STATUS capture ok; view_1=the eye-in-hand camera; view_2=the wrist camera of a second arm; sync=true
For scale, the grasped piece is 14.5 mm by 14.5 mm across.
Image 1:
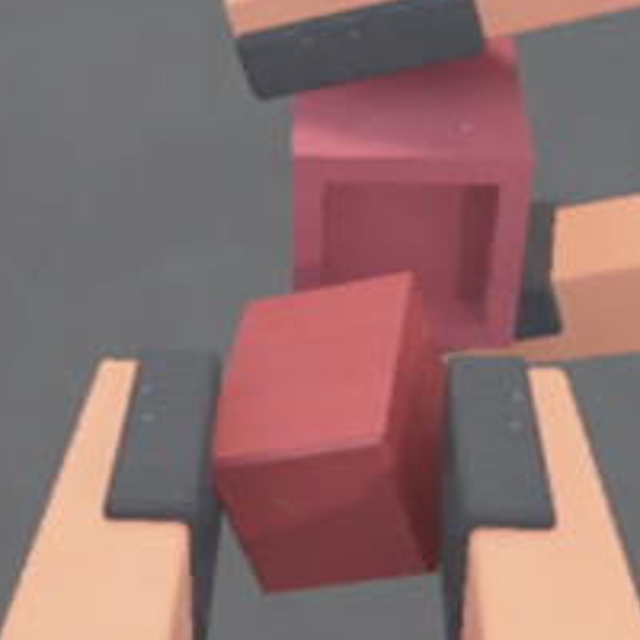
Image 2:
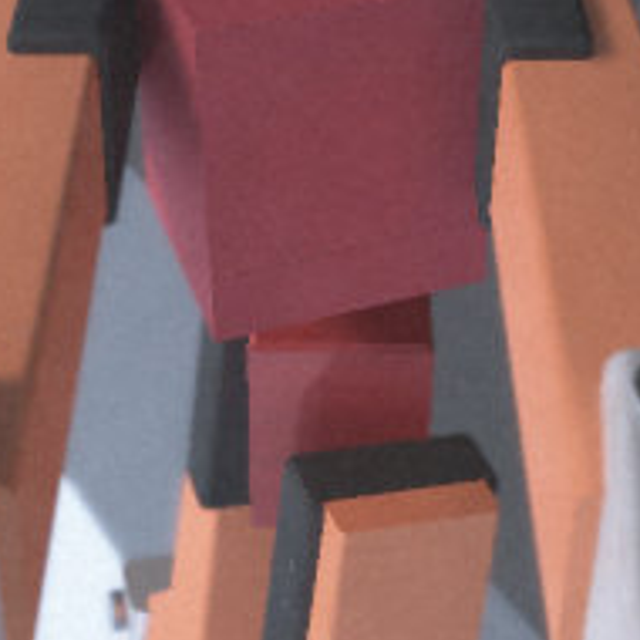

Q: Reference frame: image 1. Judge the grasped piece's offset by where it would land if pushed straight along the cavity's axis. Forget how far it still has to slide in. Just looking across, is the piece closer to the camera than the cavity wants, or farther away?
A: farther away

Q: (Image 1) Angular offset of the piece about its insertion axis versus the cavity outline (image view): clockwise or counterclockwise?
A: counterclockwise

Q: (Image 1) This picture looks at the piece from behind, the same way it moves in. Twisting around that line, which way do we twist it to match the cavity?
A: Clockwise.

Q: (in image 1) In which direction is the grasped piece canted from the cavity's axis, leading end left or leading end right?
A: Right

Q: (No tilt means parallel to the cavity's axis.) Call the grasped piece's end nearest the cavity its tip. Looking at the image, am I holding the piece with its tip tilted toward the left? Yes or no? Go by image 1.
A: No

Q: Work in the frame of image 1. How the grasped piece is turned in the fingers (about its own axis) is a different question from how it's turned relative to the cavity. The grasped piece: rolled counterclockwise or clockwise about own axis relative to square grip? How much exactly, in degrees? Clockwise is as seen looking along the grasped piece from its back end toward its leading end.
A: 19 degrees counterclockwise

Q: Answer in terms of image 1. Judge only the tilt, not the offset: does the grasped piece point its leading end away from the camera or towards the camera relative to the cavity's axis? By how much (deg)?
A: 0 degrees

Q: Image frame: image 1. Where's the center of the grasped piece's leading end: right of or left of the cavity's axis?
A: Left

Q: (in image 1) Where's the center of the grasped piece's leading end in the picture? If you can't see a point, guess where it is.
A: (355, 350)

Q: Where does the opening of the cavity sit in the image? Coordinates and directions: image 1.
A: (407, 256)

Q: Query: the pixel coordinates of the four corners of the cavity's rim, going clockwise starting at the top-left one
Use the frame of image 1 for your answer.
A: (322, 182), (500, 184), (486, 326), (320, 323)

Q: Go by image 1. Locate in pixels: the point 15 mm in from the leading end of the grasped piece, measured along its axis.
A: (331, 467)

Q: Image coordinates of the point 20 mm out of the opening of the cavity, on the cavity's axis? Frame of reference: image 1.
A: (415, 401)

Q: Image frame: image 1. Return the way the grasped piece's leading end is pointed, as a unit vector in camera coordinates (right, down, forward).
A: [0.14, -0.63, 0.77]

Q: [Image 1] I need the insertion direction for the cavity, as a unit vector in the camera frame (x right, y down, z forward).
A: [0.01, -0.63, 0.77]

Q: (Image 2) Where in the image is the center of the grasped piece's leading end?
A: (340, 281)

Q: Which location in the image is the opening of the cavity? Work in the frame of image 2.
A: (308, 233)

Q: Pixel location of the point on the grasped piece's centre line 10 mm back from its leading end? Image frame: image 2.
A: (338, 371)

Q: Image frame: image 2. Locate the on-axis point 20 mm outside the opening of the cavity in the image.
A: (317, 442)

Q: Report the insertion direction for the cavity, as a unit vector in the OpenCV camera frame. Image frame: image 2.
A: [-0.03, -0.92, -0.39]

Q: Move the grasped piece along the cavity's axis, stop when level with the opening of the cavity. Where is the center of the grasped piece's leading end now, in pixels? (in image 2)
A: (338, 191)

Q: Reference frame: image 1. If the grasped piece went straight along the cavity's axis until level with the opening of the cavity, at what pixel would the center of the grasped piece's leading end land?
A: (354, 292)
